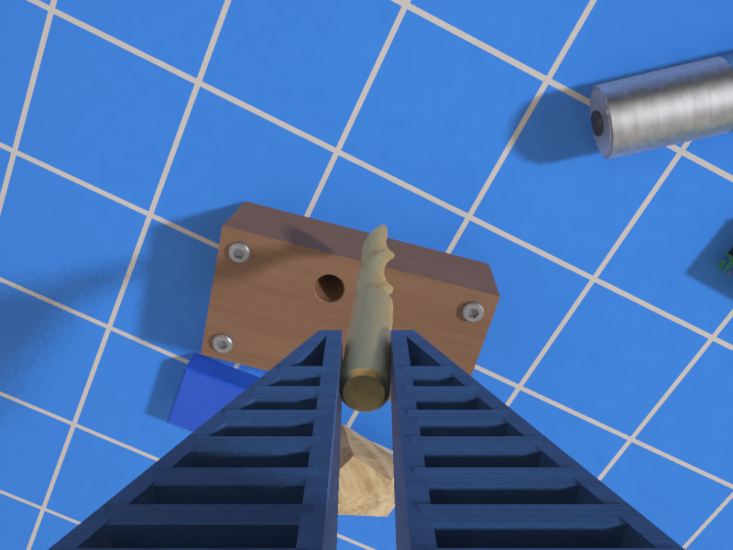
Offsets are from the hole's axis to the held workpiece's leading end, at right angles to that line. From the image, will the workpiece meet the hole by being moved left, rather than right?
Yes
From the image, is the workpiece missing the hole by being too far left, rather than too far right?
No
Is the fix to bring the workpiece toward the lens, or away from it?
Away from the lens, 18.8 mm.
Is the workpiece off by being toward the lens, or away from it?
Toward the lens, 18.8 mm.
